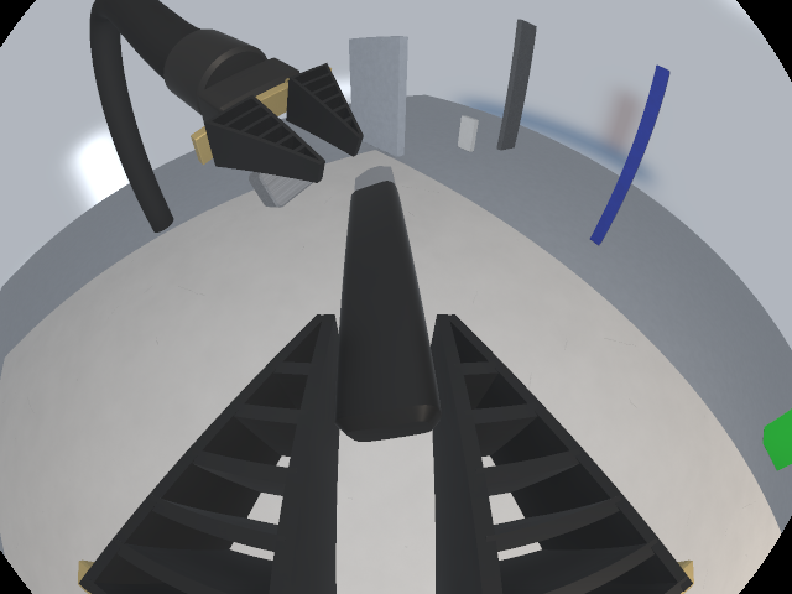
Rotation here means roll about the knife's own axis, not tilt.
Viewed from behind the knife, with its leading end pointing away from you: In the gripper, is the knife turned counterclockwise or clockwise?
Counterclockwise
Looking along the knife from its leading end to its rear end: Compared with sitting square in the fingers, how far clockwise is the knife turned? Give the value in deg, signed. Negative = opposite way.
18
